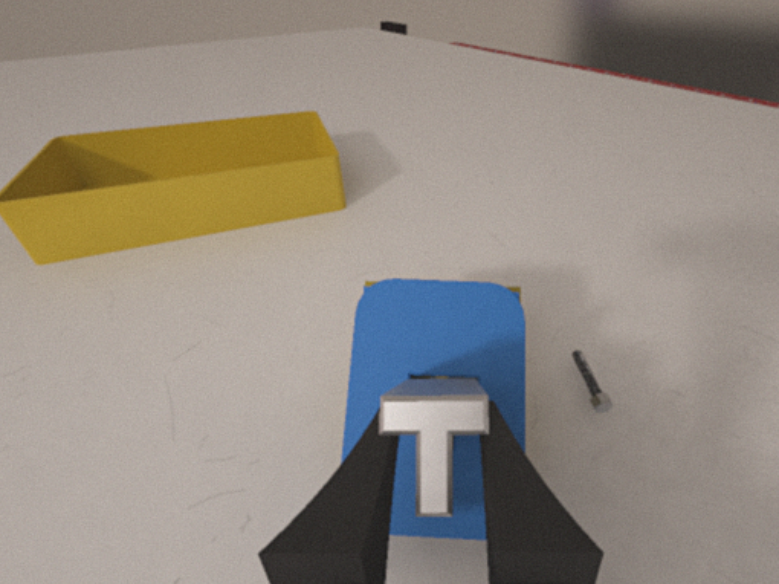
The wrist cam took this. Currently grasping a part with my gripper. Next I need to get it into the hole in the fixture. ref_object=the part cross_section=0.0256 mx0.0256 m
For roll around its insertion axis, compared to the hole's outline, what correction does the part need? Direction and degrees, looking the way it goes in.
Clockwise 2.9°

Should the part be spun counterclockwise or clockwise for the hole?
Clockwise

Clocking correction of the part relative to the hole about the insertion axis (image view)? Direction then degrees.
CW 2.9 deg
